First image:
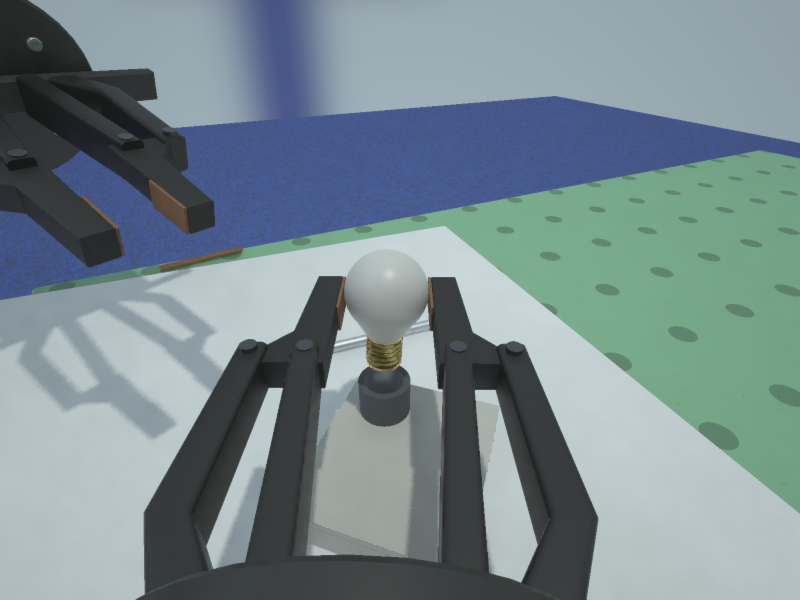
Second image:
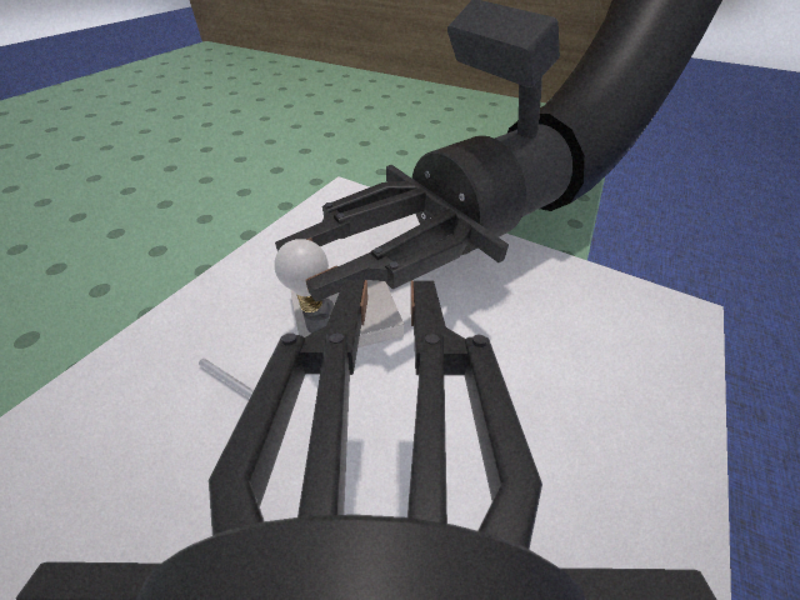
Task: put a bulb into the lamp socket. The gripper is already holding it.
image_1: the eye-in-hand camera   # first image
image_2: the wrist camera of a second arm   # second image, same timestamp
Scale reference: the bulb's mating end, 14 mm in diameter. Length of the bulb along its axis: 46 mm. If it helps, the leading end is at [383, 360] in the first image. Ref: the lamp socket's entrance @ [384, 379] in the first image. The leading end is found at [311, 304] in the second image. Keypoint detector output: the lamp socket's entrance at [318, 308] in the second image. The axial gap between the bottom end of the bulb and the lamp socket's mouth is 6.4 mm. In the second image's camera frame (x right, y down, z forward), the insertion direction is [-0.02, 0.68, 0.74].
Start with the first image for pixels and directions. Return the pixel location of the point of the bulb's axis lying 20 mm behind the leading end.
[385, 318]

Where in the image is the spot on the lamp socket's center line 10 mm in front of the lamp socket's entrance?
[383, 359]

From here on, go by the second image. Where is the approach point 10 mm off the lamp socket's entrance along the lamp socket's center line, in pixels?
[316, 297]

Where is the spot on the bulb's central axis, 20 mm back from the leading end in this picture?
[305, 280]

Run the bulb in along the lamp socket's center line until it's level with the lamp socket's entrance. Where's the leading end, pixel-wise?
[313, 311]

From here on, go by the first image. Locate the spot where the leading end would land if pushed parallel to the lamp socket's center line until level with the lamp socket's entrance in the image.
[384, 372]

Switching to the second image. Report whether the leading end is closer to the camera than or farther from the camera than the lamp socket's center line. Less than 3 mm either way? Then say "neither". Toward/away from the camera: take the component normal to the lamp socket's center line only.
neither

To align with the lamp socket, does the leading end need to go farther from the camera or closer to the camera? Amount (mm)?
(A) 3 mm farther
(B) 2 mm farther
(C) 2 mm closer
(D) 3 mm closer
B

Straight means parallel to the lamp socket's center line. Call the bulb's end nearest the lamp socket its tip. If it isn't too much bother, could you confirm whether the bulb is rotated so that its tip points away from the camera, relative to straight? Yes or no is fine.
No

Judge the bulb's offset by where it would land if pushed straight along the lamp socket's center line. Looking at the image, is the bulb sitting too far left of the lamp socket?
Yes

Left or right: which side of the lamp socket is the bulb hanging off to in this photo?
left

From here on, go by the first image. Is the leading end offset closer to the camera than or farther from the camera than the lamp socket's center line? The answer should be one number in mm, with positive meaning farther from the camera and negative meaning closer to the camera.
4
